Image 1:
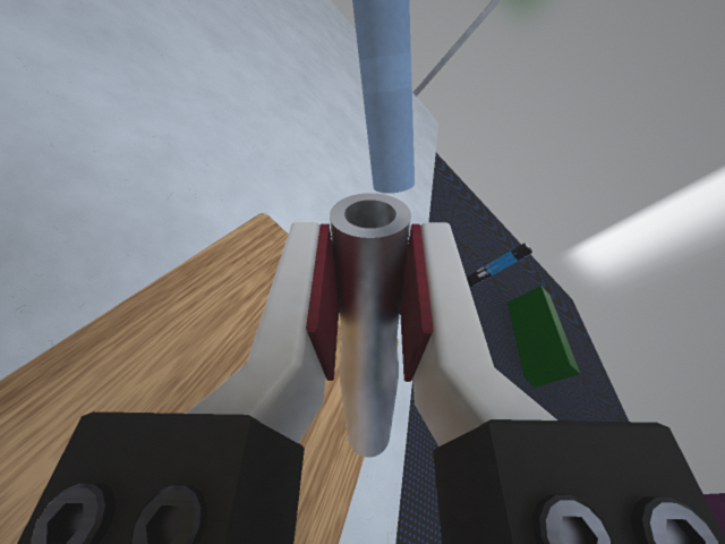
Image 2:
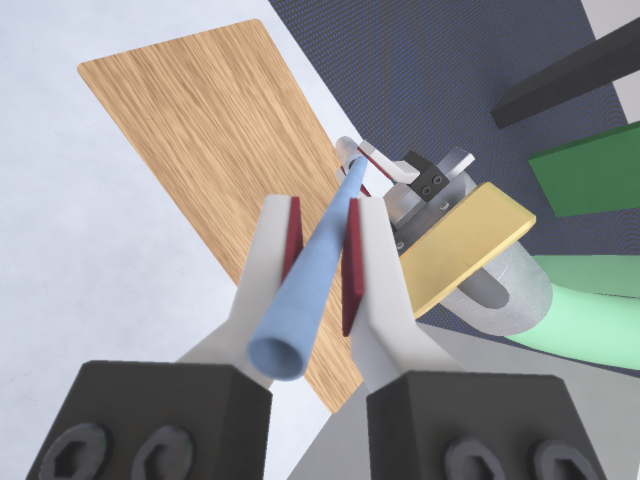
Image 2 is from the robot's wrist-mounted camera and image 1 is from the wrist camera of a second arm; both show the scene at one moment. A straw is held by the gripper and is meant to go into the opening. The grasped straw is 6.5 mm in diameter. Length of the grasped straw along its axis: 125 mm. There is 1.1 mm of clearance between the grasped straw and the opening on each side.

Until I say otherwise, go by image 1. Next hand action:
Tilt the straw's back end 7 deg to the right and 8 deg toward the viewer, pivoting on its tip. Move the straw 3.7 mm to the left and 1.0 mm toward the viewer. Then slide it straight in.
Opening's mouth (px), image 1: (370, 213)
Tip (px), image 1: (393, 185)
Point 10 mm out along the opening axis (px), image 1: (370, 153)
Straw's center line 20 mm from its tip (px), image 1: (382, 21)
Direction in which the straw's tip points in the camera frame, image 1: [0.13, 0.81, 0.57]
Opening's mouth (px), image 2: (356, 167)
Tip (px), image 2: (361, 162)
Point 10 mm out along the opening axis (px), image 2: (358, 170)
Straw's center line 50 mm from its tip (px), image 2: (351, 185)
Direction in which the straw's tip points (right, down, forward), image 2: [0.21, -0.42, 0.88]
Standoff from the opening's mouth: 4.6 mm
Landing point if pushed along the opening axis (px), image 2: (360, 160)
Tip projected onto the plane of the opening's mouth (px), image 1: (392, 210)

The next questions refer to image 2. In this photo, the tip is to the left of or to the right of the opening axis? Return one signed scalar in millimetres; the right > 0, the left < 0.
+1.8

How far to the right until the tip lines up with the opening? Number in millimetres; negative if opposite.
-1.8

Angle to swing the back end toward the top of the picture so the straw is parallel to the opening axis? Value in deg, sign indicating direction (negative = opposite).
0

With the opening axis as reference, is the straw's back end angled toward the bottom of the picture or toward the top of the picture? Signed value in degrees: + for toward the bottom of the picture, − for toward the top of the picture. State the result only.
0
